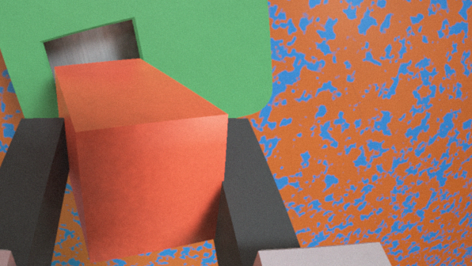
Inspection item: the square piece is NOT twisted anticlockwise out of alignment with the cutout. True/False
True
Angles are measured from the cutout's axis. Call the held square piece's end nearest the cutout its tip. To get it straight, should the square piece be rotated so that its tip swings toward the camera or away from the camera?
Toward the camera
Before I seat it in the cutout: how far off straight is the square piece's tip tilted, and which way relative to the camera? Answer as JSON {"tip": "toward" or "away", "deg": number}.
{"tip": "away", "deg": 6}
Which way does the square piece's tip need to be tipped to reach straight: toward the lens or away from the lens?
Toward the lens, by 6°.
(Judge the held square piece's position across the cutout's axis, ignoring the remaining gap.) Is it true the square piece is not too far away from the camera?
No
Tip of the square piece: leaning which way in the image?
Left
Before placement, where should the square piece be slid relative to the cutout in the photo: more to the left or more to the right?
It should be slid more to the right.
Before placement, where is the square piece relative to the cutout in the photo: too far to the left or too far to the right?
It's too far to the left.
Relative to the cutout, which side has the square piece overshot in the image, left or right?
Left
